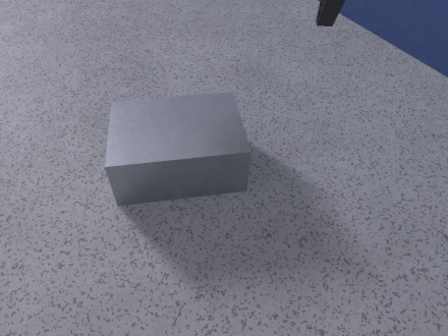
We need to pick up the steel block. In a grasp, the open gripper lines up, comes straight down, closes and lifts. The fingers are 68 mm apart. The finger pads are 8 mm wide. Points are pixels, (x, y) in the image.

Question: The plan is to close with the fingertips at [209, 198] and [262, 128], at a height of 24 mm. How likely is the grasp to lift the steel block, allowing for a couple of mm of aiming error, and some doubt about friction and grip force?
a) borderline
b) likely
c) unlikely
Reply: c
